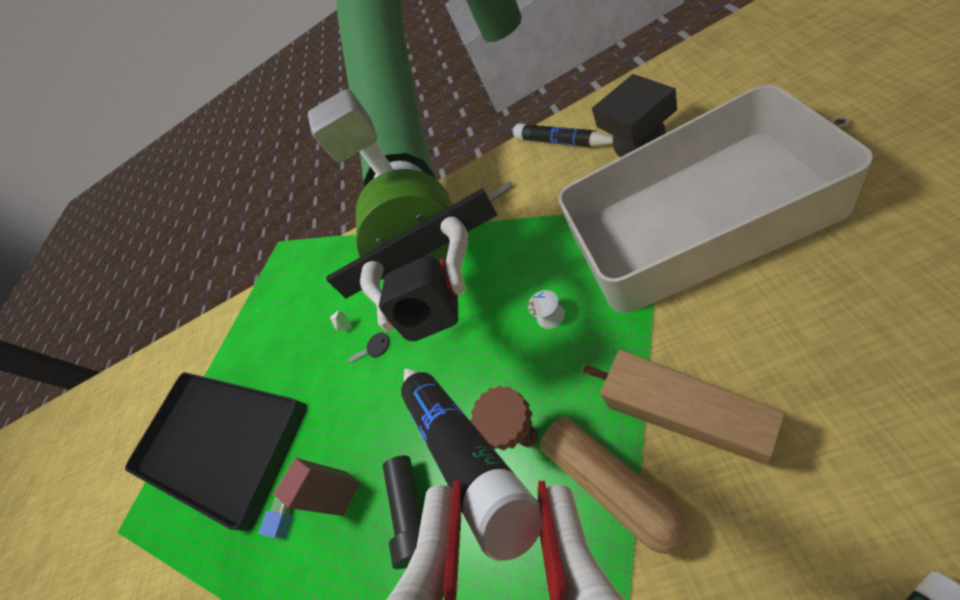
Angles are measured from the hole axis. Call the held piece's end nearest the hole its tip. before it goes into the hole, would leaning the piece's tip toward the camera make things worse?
no
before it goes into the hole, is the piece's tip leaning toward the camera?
no
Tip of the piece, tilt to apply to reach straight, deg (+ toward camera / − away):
32°
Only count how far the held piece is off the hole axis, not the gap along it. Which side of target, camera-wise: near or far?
Far.
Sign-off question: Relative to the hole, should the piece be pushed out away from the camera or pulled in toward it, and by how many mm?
In toward the camera, 3 mm
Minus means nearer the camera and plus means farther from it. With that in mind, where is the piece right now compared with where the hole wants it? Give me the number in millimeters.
+3 mm
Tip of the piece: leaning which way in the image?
Left
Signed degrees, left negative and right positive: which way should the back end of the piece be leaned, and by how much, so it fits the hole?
-13°
